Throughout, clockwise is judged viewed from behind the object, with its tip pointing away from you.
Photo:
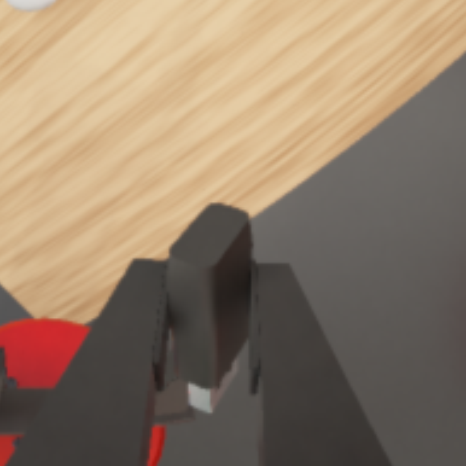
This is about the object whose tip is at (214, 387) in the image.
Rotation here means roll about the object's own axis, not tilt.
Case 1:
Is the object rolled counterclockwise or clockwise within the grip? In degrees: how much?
25.6° clockwise
